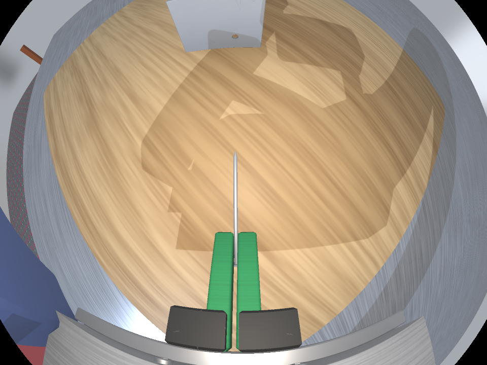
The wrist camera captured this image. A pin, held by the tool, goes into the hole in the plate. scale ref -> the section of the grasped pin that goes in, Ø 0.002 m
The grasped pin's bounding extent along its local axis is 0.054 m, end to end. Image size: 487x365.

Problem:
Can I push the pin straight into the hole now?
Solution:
Yes. It's lined up and straight, so guide it straight in.
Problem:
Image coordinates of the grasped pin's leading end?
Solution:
[235, 151]
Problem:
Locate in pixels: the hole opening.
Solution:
[235, 36]
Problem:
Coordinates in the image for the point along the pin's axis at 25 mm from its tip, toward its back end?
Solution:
[235, 205]
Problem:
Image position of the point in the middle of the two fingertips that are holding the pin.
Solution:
[236, 237]
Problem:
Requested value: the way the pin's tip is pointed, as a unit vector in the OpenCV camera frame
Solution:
[-0.01, -1.00, 0.07]
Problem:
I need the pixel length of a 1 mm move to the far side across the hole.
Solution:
1.1
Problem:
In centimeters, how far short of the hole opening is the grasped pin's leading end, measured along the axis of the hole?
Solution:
8.15 cm
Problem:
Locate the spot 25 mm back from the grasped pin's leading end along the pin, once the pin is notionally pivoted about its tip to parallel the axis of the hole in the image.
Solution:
[235, 205]
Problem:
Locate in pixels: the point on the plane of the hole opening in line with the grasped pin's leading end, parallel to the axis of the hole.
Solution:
[236, 36]
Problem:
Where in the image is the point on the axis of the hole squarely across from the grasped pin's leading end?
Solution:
[234, 151]
